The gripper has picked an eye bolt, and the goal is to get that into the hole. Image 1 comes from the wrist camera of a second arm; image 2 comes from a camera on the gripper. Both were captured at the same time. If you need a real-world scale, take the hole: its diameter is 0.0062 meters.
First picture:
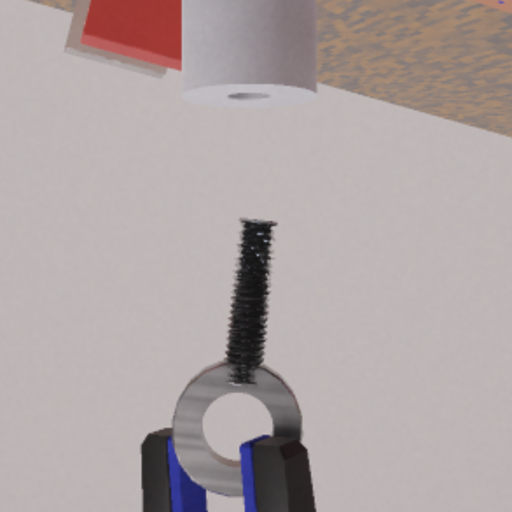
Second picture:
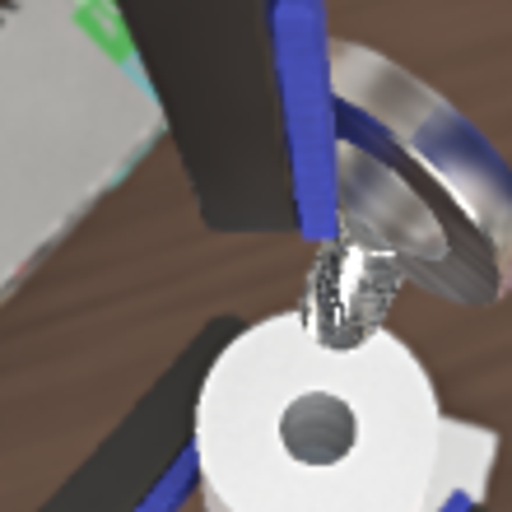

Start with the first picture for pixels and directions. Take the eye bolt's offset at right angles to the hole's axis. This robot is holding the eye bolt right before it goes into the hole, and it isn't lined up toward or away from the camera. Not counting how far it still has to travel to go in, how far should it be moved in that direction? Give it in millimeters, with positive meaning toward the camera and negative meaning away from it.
+3.5 mm
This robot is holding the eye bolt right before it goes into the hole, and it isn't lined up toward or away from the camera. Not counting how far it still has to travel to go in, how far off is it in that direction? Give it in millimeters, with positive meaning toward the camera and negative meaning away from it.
-3.5 mm
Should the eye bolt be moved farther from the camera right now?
No
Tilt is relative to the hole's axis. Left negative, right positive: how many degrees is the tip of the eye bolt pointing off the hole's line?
6°
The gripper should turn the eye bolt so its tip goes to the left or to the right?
So the tip goes to the left.
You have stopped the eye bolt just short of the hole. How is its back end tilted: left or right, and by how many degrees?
Left, 6°
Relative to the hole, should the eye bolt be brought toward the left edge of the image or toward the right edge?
It should be brought toward the left edge.
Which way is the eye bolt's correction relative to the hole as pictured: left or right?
Left
